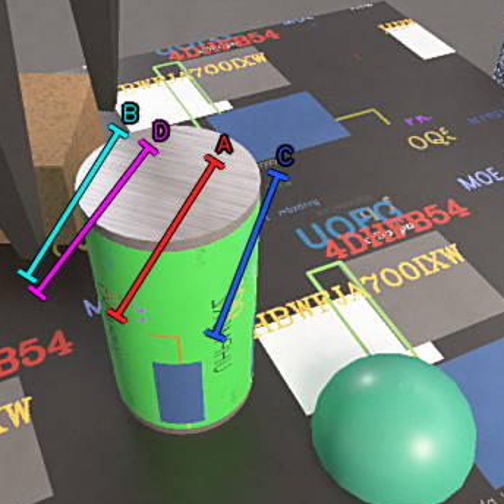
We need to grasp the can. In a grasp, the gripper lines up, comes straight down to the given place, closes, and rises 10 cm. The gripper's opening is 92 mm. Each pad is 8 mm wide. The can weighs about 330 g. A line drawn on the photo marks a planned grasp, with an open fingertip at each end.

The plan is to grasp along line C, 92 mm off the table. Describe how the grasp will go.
It slips out as the fingers close.
